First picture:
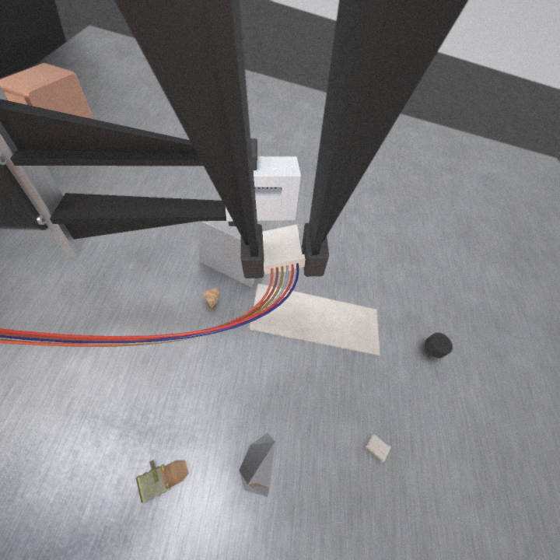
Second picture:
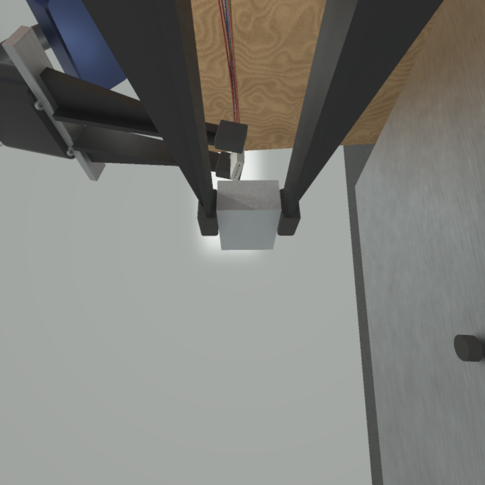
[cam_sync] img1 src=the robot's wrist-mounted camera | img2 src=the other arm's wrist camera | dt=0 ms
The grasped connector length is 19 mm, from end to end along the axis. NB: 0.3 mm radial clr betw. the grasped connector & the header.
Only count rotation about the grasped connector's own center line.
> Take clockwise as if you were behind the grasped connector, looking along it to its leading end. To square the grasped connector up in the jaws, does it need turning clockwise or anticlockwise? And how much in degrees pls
clockwise, 12°

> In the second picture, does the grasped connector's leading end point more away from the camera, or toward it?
toward

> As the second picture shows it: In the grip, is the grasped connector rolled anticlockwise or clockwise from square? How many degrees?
clockwise, 12°
